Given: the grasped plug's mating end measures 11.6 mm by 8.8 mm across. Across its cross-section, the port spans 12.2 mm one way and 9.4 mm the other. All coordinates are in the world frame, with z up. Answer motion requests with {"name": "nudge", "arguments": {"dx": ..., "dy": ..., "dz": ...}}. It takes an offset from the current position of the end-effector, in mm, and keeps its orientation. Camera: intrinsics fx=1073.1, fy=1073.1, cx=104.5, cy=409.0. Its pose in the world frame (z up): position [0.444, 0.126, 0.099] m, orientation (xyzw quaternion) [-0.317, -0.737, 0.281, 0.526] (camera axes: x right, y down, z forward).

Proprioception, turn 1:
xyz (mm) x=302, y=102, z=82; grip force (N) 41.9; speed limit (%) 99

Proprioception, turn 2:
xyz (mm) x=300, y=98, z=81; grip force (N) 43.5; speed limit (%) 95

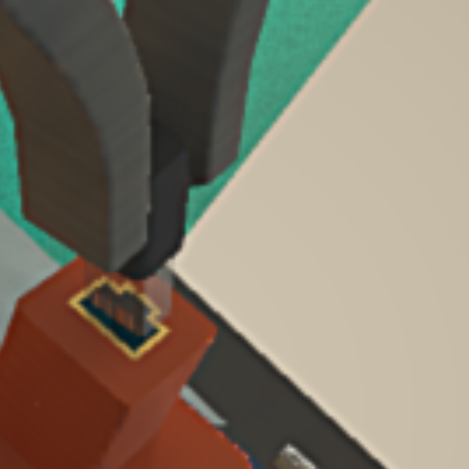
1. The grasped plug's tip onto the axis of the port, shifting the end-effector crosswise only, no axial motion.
{"name": "nudge", "arguments": {"dx": -1, "dy": -1, "dz": 1}}
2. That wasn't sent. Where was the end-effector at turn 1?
x=302, y=102, z=82
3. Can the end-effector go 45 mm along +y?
{"name": "nudge", "arguments": {"dx": 0, "dy": 45, "dz": 0}}
